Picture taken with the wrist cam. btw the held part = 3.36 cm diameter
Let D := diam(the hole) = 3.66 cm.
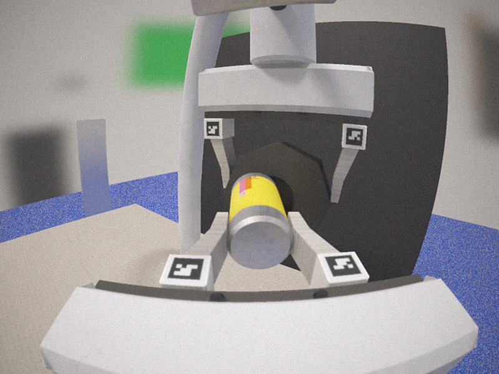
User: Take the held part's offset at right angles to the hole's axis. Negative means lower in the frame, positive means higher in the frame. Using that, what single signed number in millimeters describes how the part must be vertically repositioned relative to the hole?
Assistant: -8.0 mm
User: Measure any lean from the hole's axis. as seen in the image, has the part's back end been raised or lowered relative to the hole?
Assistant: it's been lowered.
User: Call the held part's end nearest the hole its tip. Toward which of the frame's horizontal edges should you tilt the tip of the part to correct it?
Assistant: Toward the bottom edge
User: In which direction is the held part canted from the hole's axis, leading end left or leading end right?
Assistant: left
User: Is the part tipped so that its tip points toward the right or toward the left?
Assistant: Its tip points toward the left.
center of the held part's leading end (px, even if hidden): x=254, y=193
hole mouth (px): x=269, y=201
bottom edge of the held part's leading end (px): x=254, y=210
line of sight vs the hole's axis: 22 degrees
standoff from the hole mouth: 10.8 mm
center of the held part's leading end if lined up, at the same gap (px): x=265, y=204
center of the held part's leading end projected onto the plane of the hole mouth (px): x=259, y=190
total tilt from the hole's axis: 25 degrees
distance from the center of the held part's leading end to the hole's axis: 11.9 mm
